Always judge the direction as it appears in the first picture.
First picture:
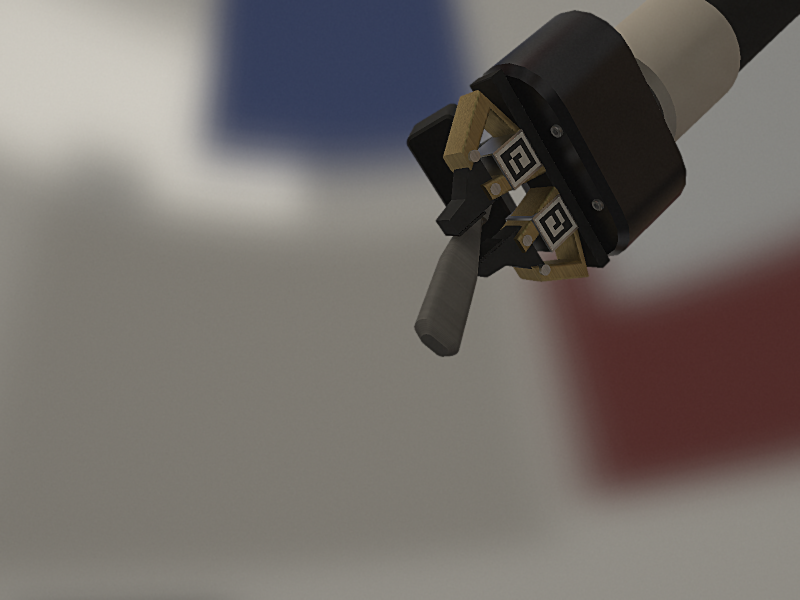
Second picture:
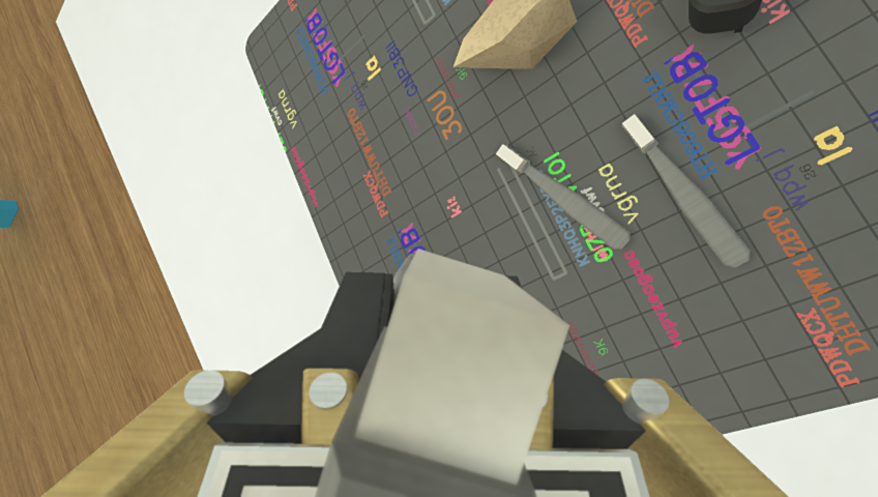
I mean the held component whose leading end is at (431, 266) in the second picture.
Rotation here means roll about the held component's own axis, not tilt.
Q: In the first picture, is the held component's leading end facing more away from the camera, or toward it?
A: toward
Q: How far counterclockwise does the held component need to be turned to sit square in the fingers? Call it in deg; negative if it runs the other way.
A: -15.8
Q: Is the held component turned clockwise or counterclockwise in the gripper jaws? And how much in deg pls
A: counterclockwise, 15.8°
